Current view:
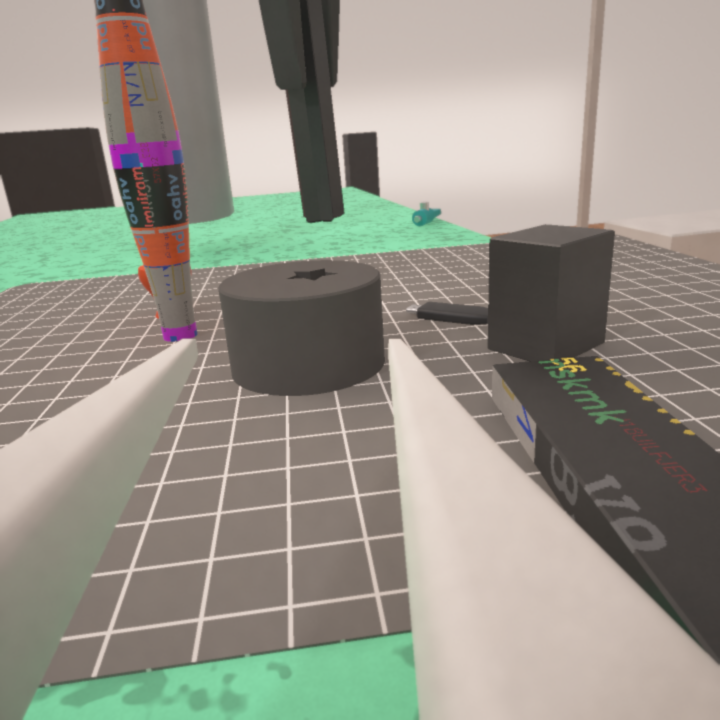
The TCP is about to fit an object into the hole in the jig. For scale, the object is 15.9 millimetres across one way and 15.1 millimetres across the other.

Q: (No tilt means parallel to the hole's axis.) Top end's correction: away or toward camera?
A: away
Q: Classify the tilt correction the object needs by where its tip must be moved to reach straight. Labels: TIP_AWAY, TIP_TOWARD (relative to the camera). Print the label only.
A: TIP_TOWARD
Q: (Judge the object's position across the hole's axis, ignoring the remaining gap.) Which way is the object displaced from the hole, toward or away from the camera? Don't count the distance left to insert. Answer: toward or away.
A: away
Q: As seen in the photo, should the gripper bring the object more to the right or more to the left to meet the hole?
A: It should bring it more to the left.
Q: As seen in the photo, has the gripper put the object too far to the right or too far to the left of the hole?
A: It has put it too far to the right.
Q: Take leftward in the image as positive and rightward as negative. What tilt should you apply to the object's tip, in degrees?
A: 3°
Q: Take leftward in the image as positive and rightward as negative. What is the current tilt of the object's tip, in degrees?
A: -3°
